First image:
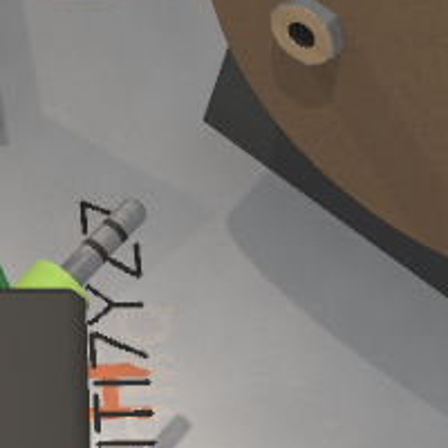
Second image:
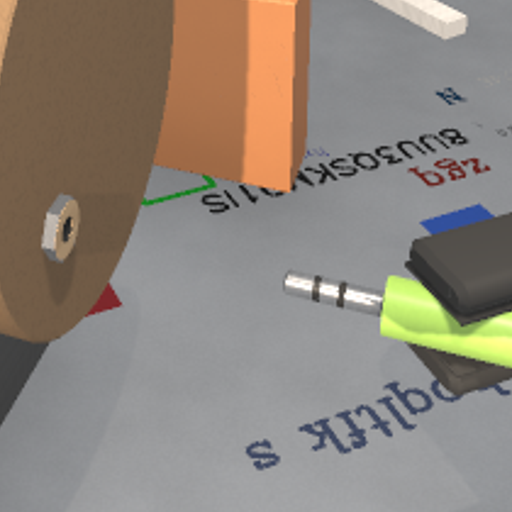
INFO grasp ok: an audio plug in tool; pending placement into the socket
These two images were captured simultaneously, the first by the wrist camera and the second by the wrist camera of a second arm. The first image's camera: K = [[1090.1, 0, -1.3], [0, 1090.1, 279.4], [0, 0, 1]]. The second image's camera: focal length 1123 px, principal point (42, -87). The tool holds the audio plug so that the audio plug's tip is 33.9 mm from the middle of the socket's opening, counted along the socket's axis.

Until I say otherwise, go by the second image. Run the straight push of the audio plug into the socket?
Yes. It's lined up and straight, so guide it straight in.
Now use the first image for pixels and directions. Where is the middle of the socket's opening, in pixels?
(301, 35)
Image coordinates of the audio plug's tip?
(137, 206)
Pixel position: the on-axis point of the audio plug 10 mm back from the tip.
(84, 262)
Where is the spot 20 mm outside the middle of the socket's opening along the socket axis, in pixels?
(208, 133)
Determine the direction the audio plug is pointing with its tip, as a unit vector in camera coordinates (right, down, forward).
[0.67, -0.68, 0.31]
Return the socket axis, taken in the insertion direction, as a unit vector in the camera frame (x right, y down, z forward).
[0.67, -0.68, 0.31]
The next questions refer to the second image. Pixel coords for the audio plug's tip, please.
(284, 281)
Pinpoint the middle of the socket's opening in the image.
(67, 229)
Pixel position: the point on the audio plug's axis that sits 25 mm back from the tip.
(470, 325)
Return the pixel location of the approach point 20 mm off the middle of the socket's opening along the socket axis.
(191, 258)
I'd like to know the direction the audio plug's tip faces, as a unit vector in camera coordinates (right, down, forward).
[-0.91, -0.10, 0.40]
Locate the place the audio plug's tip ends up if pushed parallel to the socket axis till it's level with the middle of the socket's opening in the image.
(67, 229)
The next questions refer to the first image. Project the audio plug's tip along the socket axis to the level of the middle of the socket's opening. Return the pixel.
(301, 34)
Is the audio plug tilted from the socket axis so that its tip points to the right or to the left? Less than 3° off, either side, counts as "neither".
neither
